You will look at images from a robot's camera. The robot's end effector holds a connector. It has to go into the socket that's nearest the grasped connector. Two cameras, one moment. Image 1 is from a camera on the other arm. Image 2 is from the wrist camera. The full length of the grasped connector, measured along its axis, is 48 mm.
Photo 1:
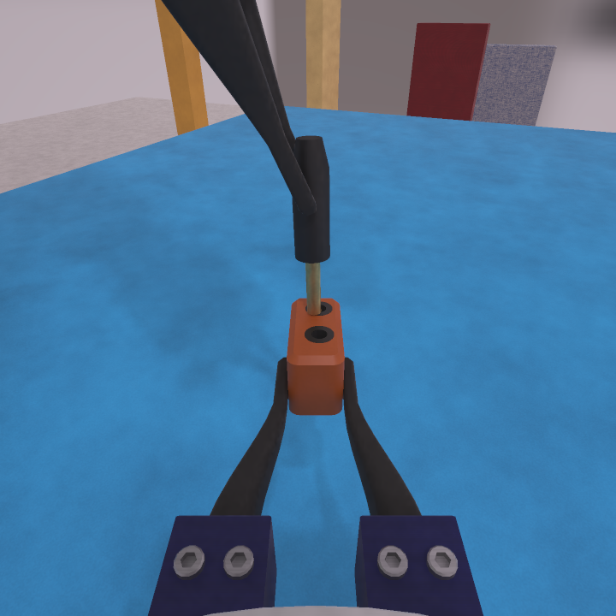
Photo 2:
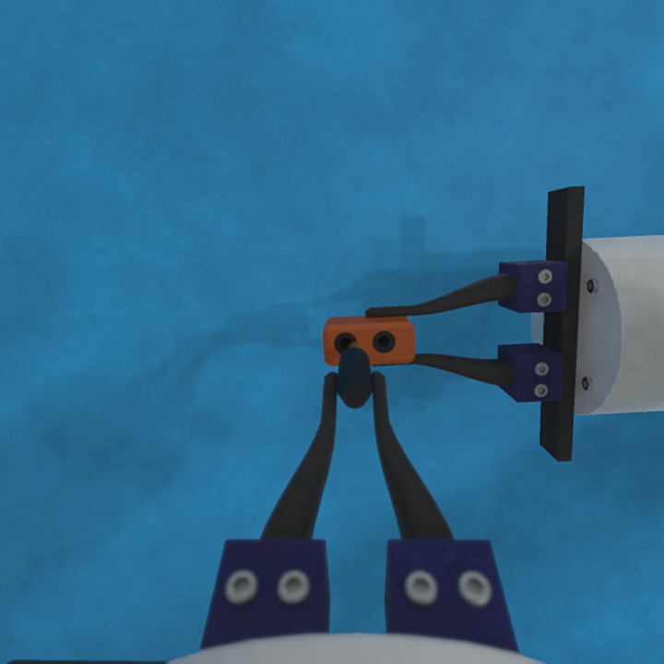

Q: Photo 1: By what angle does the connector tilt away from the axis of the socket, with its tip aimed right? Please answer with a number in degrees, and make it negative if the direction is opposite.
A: 1.3
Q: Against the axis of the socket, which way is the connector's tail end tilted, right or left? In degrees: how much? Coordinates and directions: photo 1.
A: left, 1.3 degrees
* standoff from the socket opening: 0 mm
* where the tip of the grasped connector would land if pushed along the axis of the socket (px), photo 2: (354, 347)
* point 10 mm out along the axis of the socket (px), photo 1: (319, 278)
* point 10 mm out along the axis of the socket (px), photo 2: (345, 350)
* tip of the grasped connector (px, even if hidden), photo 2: (354, 347)
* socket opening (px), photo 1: (318, 308)
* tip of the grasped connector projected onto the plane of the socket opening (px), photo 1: (314, 313)
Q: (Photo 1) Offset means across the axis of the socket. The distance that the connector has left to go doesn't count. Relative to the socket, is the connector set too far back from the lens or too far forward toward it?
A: Too far forward toward the lens, 3 mm.
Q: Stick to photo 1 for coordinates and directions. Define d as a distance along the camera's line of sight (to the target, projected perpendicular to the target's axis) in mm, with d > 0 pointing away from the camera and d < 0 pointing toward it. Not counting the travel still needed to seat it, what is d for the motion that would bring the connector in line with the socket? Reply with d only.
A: 3
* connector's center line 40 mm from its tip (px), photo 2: (354, 386)
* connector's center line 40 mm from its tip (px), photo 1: (310, 172)
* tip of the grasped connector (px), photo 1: (314, 313)
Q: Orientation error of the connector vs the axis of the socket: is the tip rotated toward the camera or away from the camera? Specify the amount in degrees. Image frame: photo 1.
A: toward, 0.7 degrees
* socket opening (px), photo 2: (345, 343)
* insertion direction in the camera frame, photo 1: [0.00, 0.86, 0.51]
